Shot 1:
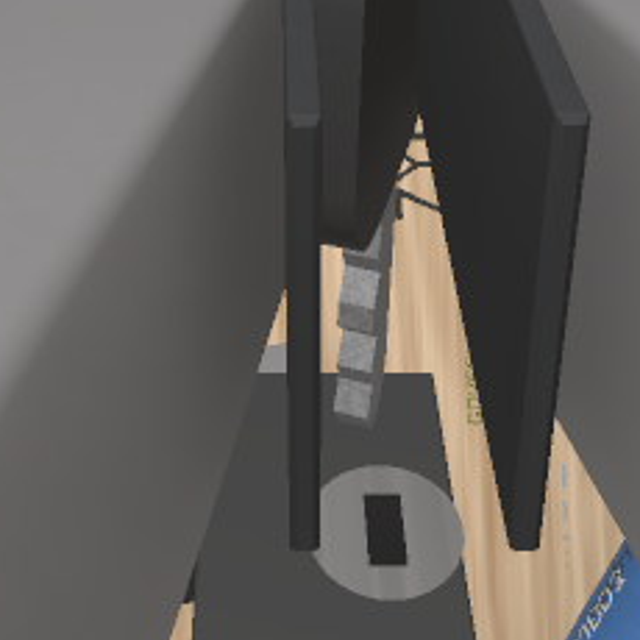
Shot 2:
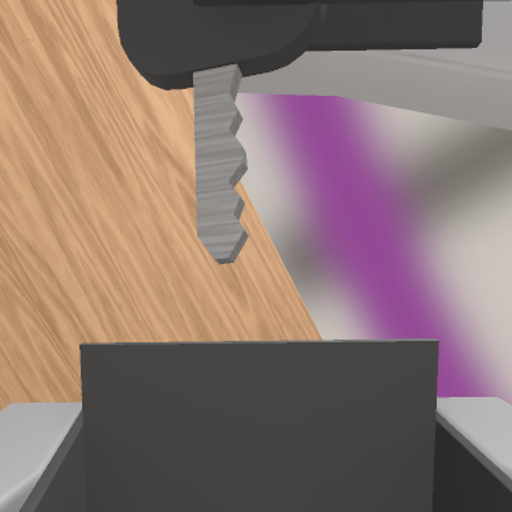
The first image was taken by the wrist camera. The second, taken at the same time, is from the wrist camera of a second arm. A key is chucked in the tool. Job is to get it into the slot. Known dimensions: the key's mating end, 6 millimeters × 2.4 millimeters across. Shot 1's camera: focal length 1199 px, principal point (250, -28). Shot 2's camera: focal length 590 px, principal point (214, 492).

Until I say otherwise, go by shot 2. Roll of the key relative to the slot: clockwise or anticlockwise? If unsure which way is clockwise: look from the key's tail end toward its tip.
clockwise
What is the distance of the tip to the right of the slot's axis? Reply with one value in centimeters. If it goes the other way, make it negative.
-0.08
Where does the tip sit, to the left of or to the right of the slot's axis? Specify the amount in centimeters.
left, 0.08 cm
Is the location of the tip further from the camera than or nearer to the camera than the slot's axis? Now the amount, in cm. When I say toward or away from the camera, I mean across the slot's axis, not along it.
nearer, 0.22 cm
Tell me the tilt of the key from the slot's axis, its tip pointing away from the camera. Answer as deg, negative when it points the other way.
-1
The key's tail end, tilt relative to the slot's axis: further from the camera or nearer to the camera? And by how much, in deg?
further, 1°
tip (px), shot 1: (358, 415)
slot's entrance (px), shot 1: (385, 529)
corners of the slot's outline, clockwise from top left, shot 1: (363, 494), (399, 494), (408, 566), (369, 566)
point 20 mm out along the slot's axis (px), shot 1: (393, 329)
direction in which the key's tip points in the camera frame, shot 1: [0.00, 0.90, 0.43]
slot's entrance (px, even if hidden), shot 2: (231, 353)
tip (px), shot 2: (223, 261)
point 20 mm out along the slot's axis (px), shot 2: (229, 189)
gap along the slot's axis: 1.09 cm
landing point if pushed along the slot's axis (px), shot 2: (224, 351)
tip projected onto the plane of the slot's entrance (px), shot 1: (355, 519)
